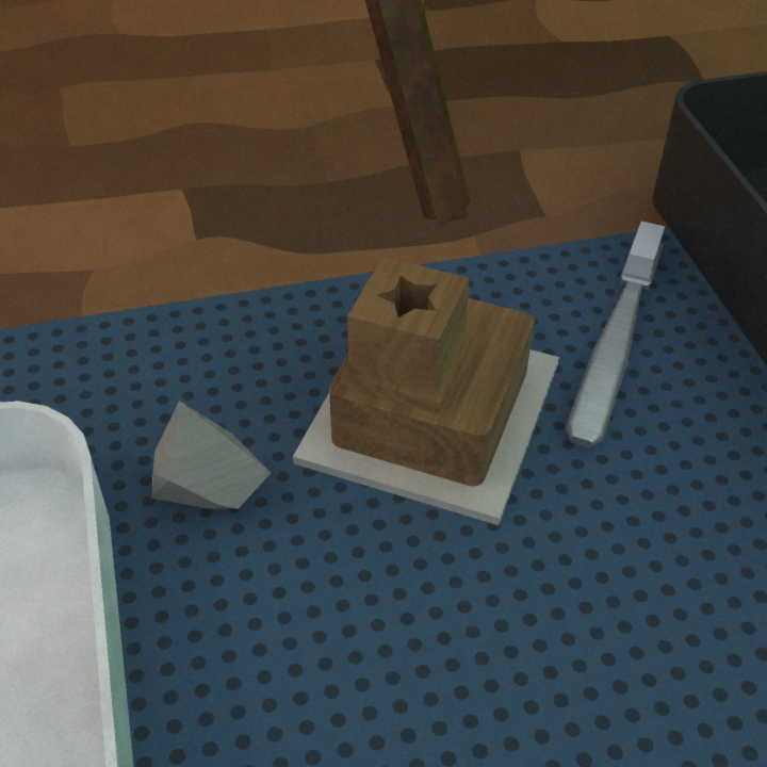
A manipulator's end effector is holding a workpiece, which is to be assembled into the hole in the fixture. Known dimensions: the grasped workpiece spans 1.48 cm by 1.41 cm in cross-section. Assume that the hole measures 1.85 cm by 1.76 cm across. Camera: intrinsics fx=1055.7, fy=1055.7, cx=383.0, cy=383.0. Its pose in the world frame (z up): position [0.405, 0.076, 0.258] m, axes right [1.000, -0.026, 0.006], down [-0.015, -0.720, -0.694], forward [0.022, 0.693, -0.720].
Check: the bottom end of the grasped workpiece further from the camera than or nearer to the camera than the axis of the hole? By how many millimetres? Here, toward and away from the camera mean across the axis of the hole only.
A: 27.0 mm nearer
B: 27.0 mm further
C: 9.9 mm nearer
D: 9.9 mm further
B
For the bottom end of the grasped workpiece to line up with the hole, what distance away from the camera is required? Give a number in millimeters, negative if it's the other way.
-27.0
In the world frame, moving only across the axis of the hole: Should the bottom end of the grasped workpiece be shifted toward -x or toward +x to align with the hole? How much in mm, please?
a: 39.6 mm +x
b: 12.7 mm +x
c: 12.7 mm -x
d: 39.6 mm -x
c
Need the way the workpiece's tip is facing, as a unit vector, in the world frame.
[0.26, -0.20, -0.94]
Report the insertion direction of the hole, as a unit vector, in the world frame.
[0.00, 0.00, -1.00]
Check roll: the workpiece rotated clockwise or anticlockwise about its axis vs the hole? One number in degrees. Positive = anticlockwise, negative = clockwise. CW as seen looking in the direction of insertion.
-5
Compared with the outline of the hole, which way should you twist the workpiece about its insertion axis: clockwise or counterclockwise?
Twist it counterclockwise.
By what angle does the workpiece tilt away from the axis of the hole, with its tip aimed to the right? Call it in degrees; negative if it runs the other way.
16
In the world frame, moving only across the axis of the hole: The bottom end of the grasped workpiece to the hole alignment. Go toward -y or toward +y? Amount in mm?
-y, 26.0 mm
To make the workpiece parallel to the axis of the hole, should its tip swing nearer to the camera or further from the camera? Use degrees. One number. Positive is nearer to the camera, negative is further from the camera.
-11
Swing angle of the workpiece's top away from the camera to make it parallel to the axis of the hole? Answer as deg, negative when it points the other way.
-11
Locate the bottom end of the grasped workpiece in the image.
(449, 215)
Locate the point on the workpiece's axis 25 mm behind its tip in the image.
(429, 138)
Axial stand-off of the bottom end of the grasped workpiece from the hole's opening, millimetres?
9.3 mm
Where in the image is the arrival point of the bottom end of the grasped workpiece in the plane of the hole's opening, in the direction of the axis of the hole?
(447, 239)
